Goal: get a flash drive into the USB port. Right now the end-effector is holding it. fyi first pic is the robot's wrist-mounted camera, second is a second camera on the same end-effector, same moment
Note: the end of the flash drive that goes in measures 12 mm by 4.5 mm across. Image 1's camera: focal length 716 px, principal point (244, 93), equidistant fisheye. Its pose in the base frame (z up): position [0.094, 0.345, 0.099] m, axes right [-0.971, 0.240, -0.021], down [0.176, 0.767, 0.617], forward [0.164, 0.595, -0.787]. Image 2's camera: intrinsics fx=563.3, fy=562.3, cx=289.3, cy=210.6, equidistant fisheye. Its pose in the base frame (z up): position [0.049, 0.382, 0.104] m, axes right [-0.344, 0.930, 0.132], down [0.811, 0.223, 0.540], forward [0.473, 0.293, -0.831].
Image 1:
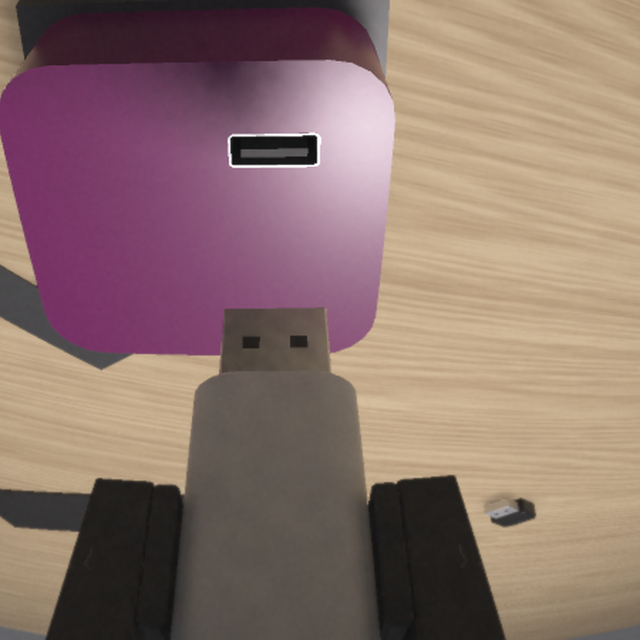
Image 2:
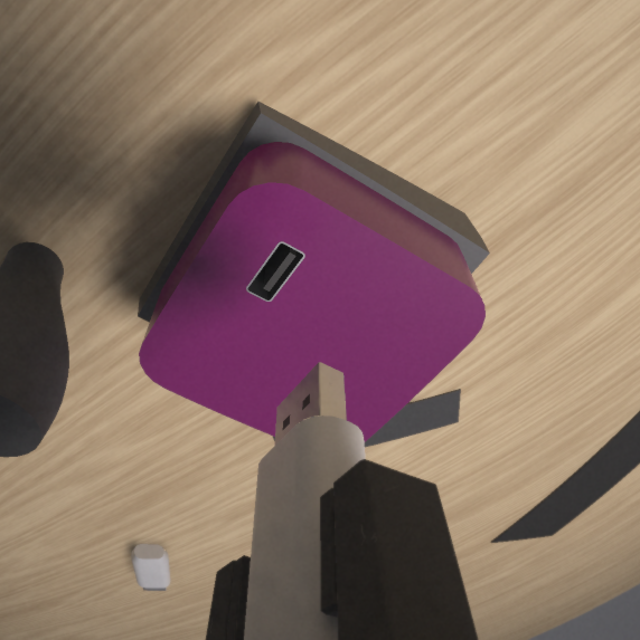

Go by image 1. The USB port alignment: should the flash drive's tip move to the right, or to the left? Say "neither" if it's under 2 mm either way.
neither
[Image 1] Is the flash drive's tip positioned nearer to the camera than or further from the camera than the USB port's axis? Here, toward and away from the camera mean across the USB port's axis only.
Further
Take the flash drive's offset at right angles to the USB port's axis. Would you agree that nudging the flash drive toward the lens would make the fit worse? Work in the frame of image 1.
No
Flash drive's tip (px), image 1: (274, 320)
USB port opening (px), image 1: (274, 150)
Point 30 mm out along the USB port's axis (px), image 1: (276, 296)
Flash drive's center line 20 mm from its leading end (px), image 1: (275, 459)
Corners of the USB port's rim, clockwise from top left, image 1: (229, 136), (318, 135), (317, 164), (231, 165)
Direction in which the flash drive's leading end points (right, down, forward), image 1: [0.03, -0.46, 0.89]
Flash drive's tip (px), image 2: (309, 390)
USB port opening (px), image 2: (274, 272)
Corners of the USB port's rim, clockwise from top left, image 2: (281, 242), (304, 254), (269, 301), (246, 289)
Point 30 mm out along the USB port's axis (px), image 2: (264, 388)
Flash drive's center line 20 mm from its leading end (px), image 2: (309, 499)
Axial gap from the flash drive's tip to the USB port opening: 26 mm
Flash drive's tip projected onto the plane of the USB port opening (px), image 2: (309, 291)
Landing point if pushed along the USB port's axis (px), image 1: (273, 194)
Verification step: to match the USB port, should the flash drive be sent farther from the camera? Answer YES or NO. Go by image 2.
NO
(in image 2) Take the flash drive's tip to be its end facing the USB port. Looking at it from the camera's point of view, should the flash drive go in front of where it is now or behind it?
front
